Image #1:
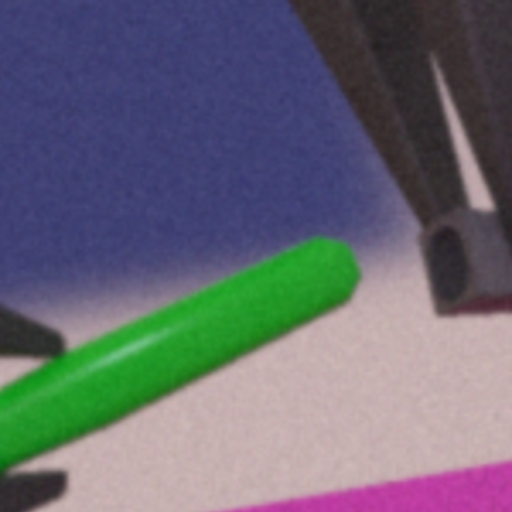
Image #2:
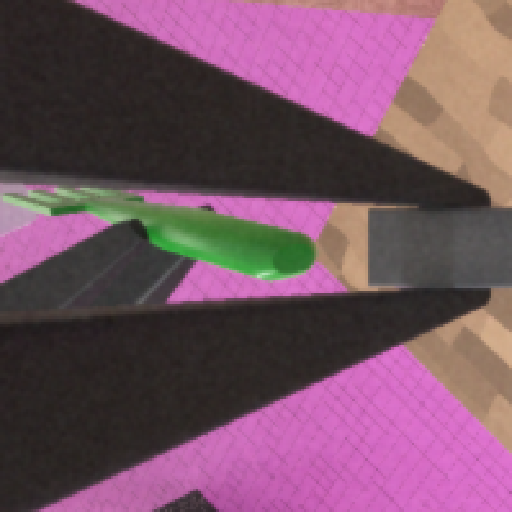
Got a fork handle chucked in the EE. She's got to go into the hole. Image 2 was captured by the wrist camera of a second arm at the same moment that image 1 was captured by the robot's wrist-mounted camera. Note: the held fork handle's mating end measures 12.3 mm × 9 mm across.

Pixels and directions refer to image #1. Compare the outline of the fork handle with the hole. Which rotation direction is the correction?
Counterclockwise

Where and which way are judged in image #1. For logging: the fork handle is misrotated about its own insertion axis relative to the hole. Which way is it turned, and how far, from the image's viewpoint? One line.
clockwise 15 degrees

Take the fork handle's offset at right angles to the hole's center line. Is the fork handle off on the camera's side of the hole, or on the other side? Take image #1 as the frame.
the camera's side

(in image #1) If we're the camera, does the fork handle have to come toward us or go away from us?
away from us

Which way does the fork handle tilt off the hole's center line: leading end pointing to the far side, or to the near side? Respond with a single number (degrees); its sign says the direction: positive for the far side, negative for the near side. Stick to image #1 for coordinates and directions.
-1

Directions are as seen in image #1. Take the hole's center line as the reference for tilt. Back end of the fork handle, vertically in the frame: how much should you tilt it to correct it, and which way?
22°, up

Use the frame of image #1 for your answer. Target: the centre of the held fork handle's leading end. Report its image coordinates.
[348, 262]

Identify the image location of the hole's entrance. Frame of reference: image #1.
[447, 263]

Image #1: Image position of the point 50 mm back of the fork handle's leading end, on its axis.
[75, 395]

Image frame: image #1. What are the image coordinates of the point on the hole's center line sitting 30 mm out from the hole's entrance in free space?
[309, 263]

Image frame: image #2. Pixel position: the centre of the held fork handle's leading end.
[294, 258]

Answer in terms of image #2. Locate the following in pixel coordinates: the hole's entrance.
[402, 247]

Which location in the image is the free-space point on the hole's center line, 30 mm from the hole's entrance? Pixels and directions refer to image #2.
[262, 247]

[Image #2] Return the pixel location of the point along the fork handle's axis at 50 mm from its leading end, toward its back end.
[180, 227]

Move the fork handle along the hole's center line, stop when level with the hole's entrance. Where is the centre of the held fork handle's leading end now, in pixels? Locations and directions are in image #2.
[404, 259]

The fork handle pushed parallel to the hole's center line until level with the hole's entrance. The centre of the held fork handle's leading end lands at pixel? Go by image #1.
[455, 262]

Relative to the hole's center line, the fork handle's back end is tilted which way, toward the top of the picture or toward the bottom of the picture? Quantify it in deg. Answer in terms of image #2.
up, 8 degrees

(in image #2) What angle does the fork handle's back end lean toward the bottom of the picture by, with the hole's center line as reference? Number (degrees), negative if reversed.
-8
